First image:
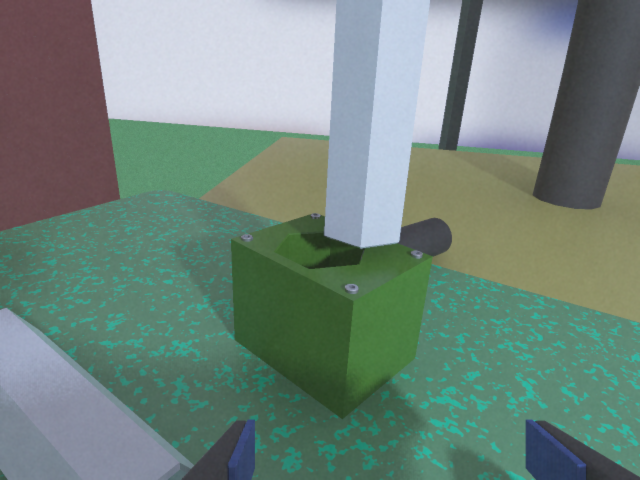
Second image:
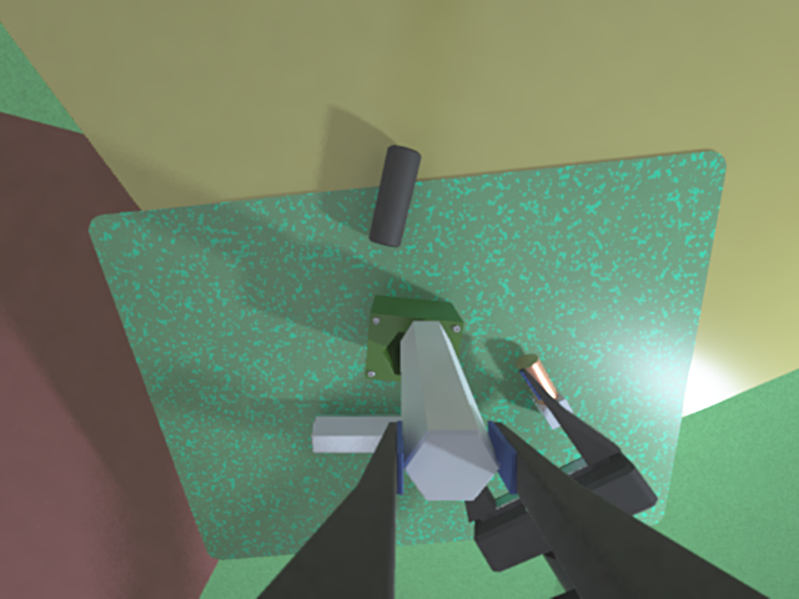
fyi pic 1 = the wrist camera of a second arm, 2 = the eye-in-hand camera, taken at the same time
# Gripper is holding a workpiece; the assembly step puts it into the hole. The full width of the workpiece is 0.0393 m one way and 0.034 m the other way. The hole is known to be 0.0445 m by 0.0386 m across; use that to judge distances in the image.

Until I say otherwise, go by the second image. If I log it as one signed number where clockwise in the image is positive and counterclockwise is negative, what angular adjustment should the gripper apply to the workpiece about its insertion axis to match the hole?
6°

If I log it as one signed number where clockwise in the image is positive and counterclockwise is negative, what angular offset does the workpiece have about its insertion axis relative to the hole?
-6°

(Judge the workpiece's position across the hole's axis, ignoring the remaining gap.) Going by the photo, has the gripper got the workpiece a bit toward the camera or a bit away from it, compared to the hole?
A bit toward the camera, 13.2 mm.

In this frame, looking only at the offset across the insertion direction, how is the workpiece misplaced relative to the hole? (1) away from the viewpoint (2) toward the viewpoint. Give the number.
2
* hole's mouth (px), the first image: (321, 247)
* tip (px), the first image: (361, 233)
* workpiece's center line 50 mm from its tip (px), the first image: (371, 125)
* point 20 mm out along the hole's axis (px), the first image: (323, 207)
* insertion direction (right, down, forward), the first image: [-0.05, 0.91, 0.41]
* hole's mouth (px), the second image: (409, 354)
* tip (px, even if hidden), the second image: (425, 341)
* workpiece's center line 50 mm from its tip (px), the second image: (432, 372)
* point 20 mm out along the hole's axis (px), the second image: (410, 366)
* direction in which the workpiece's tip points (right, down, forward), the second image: [0.00, -0.27, 0.96]
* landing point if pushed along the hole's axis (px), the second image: (424, 337)
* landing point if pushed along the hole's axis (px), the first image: (360, 245)
